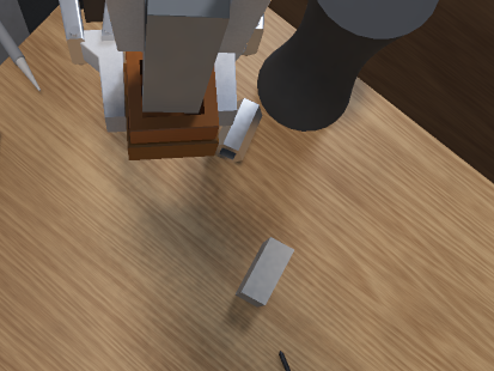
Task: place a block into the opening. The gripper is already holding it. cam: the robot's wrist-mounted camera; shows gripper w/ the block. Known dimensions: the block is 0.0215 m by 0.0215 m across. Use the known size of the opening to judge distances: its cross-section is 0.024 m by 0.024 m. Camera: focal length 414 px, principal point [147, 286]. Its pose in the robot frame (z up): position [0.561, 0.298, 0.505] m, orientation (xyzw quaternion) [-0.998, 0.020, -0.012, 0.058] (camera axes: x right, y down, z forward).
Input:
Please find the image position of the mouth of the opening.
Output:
[171, 86]
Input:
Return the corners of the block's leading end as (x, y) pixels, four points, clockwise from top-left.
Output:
[142, 57], [198, 59], [198, 113], [142, 111]
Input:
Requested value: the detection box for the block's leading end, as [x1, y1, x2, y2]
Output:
[142, 57, 198, 113]
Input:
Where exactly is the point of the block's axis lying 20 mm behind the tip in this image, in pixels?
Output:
[176, 52]
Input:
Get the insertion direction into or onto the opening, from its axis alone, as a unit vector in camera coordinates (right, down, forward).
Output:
[0.01, 0.11, 0.99]
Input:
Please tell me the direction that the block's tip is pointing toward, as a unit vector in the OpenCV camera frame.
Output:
[-0.04, 0.07, 1.00]
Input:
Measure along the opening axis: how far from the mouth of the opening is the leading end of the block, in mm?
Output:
1 mm
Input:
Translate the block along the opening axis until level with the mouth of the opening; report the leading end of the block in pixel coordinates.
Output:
[170, 87]
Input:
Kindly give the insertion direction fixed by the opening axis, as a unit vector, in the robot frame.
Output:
[0.03, 0.00, -1.00]
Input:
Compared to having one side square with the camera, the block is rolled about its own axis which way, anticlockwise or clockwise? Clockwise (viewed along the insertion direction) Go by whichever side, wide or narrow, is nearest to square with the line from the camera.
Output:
Anticlockwise
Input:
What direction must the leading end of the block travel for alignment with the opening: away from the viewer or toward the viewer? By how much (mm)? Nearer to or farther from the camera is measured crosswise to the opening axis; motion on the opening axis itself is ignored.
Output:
0 mm
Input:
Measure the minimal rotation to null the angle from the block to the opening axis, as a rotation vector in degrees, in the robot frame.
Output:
[-3, -2, 0]
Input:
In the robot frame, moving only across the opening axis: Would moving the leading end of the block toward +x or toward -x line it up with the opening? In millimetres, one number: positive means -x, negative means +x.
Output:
-1
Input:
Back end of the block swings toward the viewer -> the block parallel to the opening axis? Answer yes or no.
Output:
No
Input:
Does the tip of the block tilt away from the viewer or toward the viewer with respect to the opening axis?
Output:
Away
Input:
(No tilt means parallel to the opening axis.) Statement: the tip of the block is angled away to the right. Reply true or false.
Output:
false
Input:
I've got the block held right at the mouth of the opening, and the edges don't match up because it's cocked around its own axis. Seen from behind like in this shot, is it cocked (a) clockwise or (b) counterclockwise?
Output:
a
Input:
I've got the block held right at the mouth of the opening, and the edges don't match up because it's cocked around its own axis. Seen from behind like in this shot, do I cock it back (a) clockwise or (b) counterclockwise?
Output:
b
